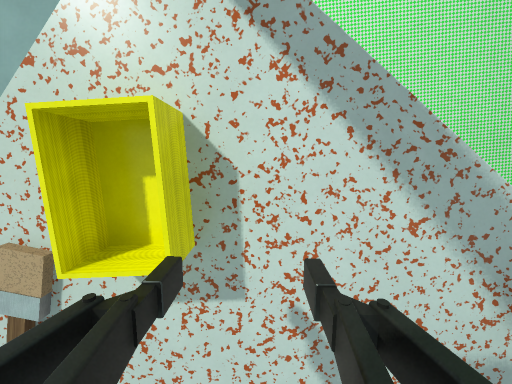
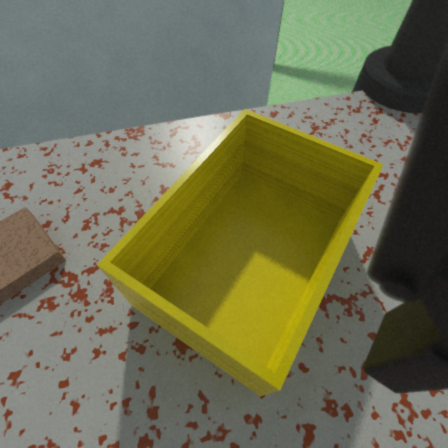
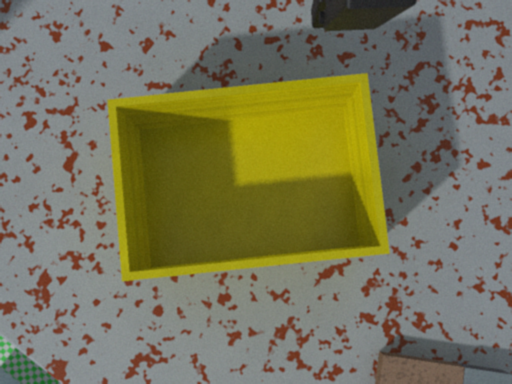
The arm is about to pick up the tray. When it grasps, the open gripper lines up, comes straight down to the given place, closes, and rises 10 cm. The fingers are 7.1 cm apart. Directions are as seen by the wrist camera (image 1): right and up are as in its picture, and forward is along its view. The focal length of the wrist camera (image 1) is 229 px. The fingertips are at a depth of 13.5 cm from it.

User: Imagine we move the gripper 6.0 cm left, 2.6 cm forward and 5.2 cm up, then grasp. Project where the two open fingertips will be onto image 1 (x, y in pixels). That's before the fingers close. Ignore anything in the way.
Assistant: (109, 184) and (210, 185)

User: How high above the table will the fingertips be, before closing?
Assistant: 6.3 cm

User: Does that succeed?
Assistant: No.

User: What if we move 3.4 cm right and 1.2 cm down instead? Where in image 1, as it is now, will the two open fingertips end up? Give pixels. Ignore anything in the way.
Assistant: (240, 290) and (361, 293)

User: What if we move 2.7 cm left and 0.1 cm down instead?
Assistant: (136, 273) and (256, 275)
